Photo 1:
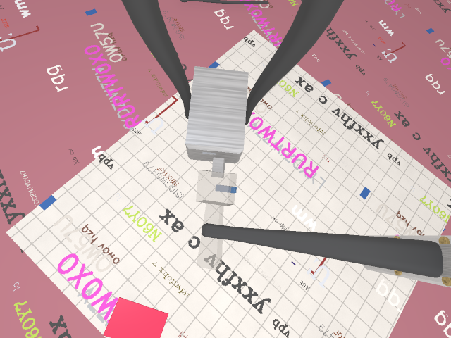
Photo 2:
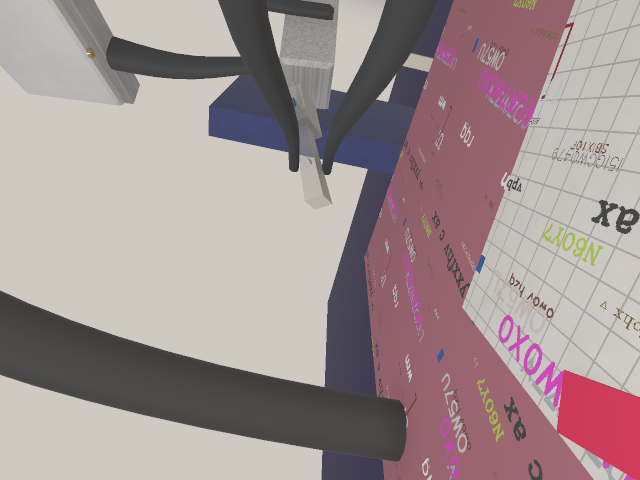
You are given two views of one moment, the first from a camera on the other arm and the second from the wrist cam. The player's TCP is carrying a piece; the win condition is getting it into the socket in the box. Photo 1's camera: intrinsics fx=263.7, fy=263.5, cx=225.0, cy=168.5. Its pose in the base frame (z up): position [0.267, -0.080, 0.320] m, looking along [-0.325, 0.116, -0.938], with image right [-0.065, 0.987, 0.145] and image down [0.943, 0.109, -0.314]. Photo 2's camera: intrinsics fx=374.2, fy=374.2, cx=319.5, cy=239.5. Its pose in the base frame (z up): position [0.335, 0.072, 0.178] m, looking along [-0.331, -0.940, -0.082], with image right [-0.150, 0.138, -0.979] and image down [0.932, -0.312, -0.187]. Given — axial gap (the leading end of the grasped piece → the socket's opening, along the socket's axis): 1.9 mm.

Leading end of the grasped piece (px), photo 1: (219, 157)
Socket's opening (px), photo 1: (209, 153)
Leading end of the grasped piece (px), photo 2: (294, 85)
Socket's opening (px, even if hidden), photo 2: (294, 91)
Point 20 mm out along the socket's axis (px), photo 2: (290, 127)
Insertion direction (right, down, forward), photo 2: [0.07, -0.94, 0.32]
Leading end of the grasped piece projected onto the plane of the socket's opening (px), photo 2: (294, 82)
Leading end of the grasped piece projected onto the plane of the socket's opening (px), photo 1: (219, 154)

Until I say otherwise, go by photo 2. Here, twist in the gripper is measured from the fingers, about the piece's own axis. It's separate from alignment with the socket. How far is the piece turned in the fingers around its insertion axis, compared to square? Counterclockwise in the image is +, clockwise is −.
25°

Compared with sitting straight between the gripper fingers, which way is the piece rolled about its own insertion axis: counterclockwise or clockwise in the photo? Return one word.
counterclockwise

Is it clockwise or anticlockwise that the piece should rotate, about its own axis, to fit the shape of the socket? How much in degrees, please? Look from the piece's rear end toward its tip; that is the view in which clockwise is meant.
25° clockwise

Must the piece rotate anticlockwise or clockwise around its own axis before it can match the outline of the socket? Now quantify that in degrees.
25° clockwise

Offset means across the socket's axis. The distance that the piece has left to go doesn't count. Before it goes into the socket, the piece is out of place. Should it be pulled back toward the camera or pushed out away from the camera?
Pushed out

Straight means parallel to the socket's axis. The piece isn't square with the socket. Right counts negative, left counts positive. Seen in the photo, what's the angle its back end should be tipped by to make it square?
15°

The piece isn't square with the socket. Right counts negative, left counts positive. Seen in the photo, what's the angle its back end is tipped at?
-15°
